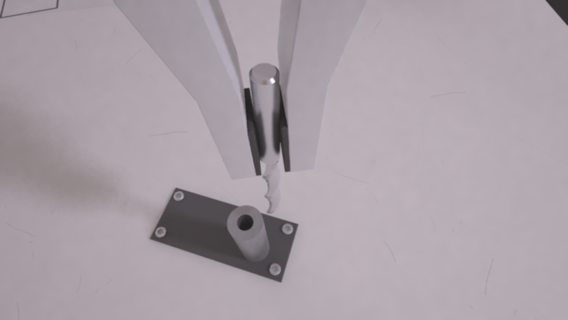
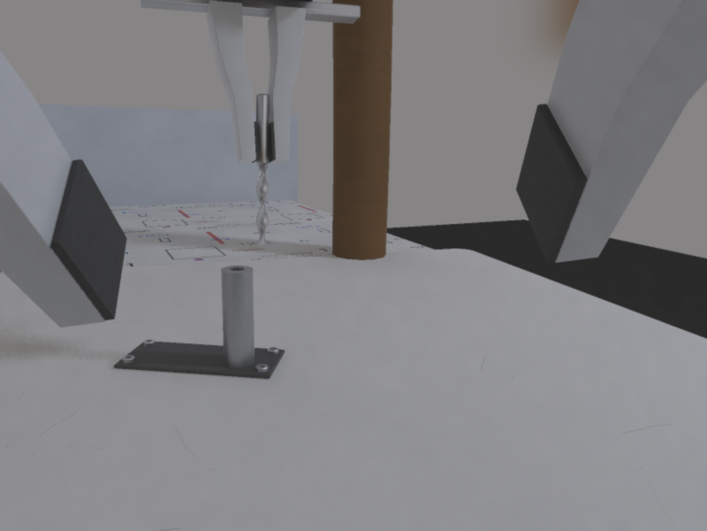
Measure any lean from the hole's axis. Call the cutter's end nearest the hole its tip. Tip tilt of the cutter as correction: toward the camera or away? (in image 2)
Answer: As correction, the tip should be tilted 3° away from the camera.
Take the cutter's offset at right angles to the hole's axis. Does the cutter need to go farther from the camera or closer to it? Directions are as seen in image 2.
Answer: Closer to the camera, by 2.5 mm.
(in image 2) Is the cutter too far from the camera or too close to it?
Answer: Too far from the camera, by 2.5 mm.
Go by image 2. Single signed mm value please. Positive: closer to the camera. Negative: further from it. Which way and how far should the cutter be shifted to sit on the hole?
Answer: 2.5
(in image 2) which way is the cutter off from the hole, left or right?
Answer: right
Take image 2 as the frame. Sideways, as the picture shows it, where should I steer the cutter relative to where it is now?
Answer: Further left
